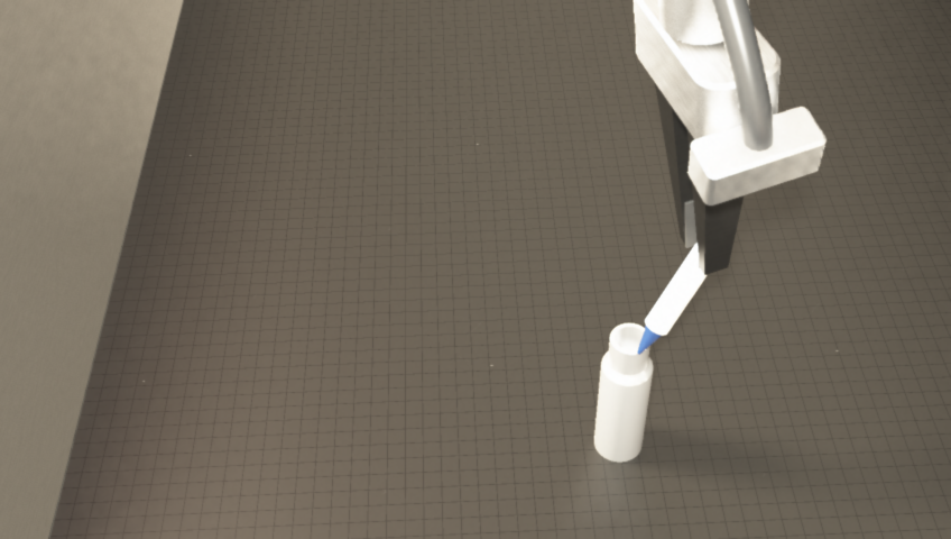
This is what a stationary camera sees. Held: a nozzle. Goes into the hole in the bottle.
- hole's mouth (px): [630, 338]
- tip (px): [638, 353]
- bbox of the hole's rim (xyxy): [614, 326, 647, 350]
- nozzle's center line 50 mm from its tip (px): [682, 287]
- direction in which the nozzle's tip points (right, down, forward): [-0.46, 0.79, 0.41]
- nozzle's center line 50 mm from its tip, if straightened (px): [645, 296]
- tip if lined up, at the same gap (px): [630, 336]
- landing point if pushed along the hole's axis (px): [638, 355]

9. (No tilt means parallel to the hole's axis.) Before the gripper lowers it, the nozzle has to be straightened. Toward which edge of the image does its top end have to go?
Left

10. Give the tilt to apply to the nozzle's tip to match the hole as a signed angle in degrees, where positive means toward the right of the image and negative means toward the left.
+24.2°

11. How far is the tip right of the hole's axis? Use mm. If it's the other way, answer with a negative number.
5.6

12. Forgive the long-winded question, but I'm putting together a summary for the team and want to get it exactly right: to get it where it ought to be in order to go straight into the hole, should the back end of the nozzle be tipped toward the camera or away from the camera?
Toward

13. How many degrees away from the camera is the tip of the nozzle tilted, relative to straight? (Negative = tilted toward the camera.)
-24.2°

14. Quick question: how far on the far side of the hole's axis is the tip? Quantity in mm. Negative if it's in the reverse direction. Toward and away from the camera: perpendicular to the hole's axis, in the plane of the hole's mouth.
-12.7
